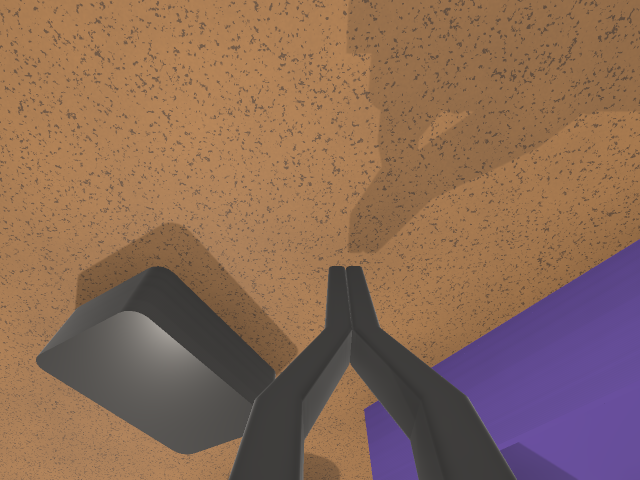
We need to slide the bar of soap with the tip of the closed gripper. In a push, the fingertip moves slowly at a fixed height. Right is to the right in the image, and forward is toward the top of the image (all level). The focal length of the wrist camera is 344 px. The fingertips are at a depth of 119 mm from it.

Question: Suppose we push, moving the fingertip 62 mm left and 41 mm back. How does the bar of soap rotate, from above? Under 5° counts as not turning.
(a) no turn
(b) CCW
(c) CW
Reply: a
